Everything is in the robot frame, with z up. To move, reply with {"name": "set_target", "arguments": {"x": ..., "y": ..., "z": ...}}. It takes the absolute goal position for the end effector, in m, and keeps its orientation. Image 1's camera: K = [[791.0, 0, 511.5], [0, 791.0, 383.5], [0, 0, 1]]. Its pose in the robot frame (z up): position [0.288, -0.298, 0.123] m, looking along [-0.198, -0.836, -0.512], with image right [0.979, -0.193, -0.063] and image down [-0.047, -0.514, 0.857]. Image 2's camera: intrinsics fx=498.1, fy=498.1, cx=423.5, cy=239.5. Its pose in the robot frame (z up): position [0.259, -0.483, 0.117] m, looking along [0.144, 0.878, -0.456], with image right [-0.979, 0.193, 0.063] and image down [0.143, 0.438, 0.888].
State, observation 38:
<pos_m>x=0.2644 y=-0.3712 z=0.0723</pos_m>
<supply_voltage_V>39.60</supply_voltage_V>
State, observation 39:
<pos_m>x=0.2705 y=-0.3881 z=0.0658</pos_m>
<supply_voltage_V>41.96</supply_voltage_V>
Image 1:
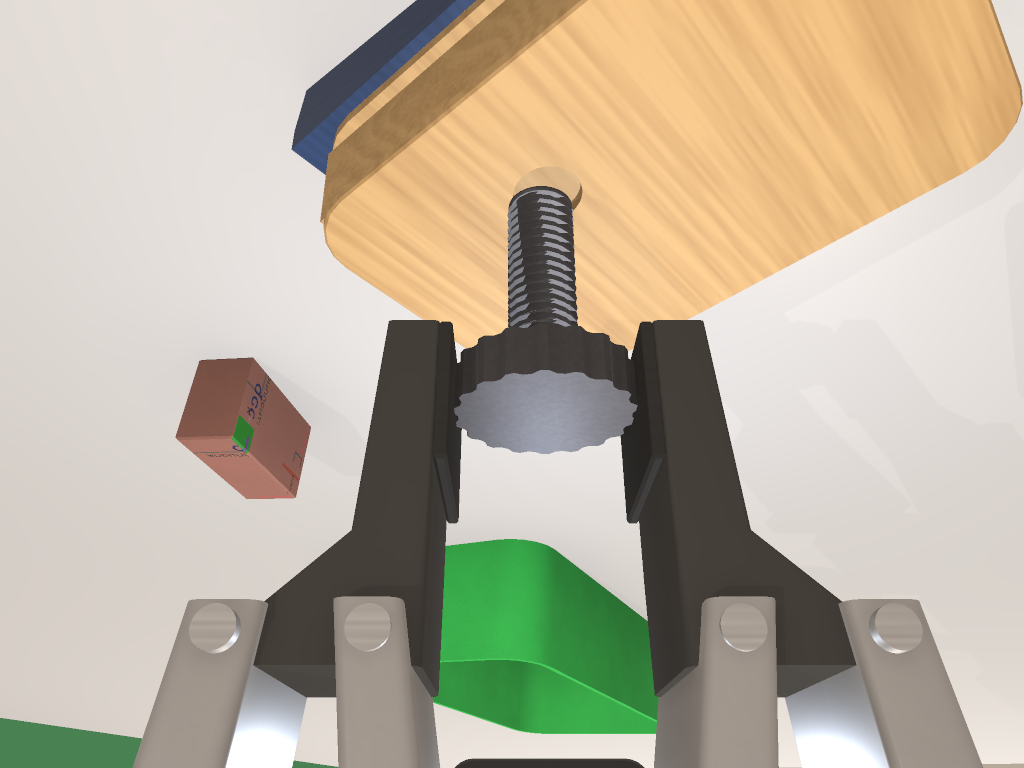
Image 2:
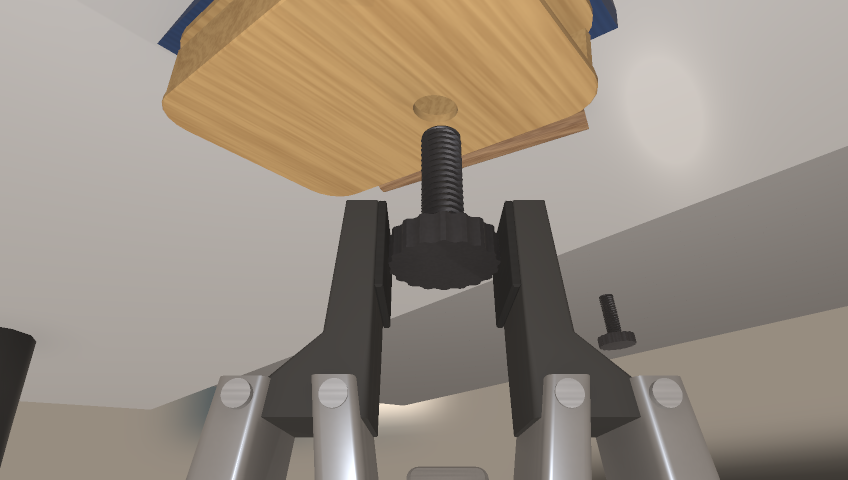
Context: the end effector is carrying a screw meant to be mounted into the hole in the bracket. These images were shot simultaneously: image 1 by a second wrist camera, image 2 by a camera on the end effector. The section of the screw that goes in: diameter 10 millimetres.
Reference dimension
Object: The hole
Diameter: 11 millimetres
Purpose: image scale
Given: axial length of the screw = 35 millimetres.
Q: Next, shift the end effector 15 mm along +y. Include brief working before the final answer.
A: Now at x=0.2705 y=-0.3881 z=0.0658
Move by x=0.0000 y=0.0150 z=0.0000
x: 0.2705 + 0.0000 = 0.2705
y: -0.3881 + 0.0150 = -0.3731
z: 0.0658 + 0.0000 = 0.0658
Answer: {"name": "set_target", "arguments": {"x": 0.2705, "y": -0.3731, "z": 0.0658}}
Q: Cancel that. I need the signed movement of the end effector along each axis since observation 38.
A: x=0.0061 y=-0.0169 z=-0.0065
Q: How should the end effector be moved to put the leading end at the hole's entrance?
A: {"name": "set_target", "arguments": {"x": 0.2708, "y": -0.3918, "z": 0.0597}}
